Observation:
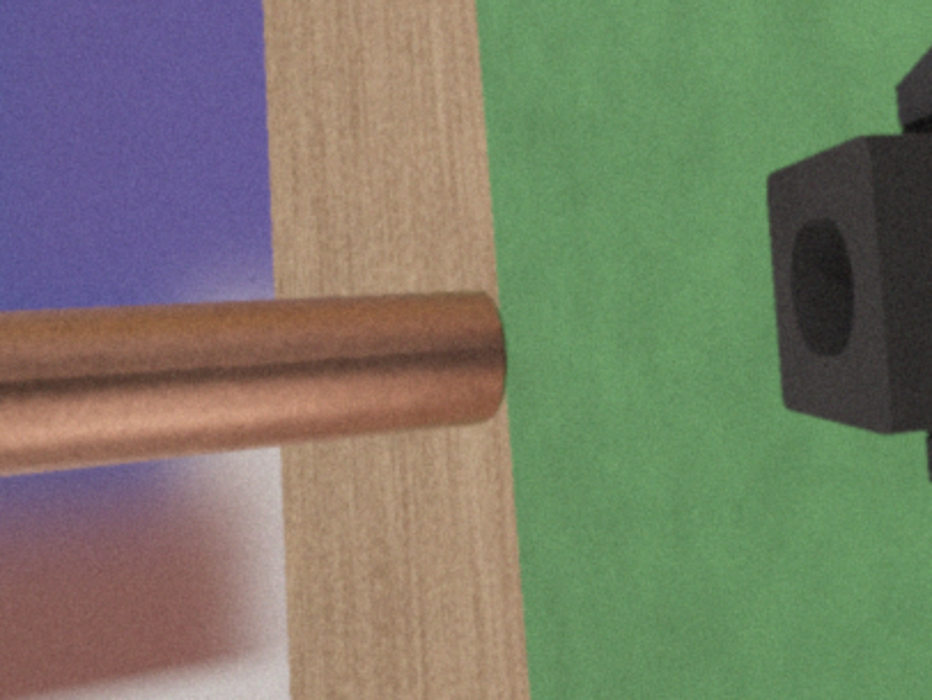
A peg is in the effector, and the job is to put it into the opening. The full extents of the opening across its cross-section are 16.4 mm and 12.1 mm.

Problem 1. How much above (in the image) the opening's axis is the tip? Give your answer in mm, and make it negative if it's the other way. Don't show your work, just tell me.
-3.7
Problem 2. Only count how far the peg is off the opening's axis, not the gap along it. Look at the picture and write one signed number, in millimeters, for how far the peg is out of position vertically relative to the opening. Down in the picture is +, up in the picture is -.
+3.7 mm
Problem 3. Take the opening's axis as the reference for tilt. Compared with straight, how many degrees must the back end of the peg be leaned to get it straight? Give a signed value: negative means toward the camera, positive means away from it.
+15°
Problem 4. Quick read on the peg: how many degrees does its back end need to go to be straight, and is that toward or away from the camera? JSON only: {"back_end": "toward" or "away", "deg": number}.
{"back_end": "away", "deg": 15}
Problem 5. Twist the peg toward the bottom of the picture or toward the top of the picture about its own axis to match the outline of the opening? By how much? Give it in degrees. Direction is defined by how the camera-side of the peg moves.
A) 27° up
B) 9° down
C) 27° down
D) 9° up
B
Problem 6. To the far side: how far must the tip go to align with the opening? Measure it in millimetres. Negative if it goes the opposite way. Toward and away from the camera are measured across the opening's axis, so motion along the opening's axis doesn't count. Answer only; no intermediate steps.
+3.5
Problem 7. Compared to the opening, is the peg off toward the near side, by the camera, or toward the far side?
Toward the near side, 3.5 mm.
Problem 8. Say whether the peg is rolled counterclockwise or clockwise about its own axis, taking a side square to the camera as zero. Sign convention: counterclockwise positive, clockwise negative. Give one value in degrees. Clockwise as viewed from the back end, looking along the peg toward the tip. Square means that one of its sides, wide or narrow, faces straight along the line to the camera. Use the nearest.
+6
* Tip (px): (479, 358)
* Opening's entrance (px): (820, 287)
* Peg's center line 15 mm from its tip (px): (274, 374)
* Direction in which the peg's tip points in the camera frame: [0.86, -0.01, 0.50]
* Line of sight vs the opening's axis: 70°
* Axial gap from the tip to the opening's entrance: 30.0 mm
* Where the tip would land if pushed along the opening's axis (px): (837, 328)
